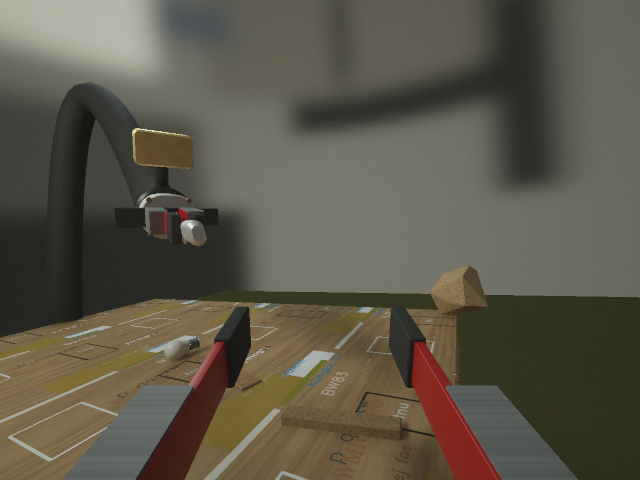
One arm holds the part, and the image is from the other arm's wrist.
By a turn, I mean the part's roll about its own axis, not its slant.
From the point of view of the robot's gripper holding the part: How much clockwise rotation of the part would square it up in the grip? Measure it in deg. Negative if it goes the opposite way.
-13

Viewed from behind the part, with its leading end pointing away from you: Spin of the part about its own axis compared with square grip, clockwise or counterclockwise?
clockwise
